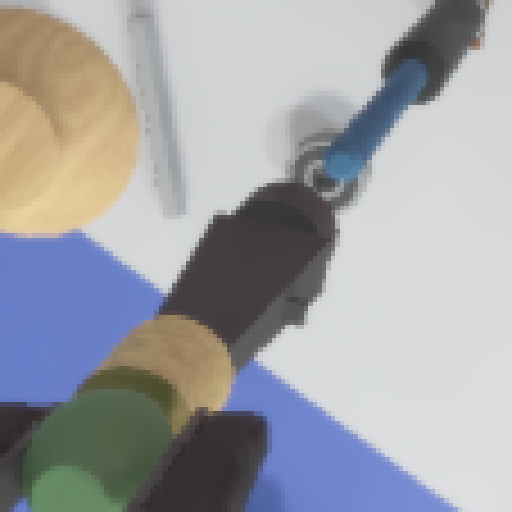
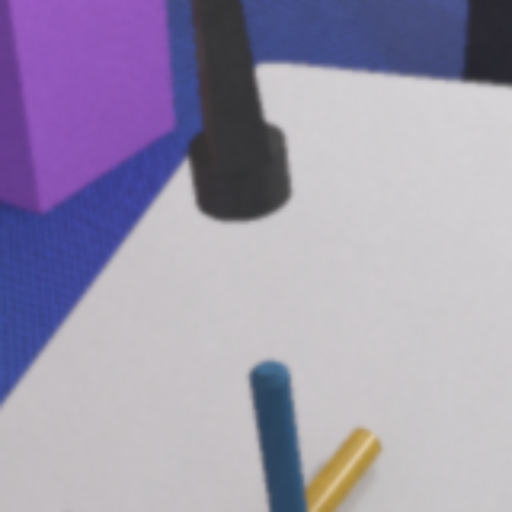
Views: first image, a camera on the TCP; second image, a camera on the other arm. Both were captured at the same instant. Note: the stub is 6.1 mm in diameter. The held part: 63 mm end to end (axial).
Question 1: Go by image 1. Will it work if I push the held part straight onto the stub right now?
Yes. It's lined up and straight, so slide it straight on.
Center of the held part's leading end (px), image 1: (288, 229)
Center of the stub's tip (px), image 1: (341, 163)
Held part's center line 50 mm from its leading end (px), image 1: (134, 422)
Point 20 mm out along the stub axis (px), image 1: (306, 206)
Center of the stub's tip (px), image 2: (268, 367)
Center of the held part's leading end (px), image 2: (244, 197)
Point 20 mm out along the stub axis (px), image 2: (252, 253)
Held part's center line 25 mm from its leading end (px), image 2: (219, 20)
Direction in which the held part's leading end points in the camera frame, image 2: [0.07, 0.85, 0.52]
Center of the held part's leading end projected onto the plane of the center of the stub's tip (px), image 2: (268, 367)
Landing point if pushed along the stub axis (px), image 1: (341, 163)
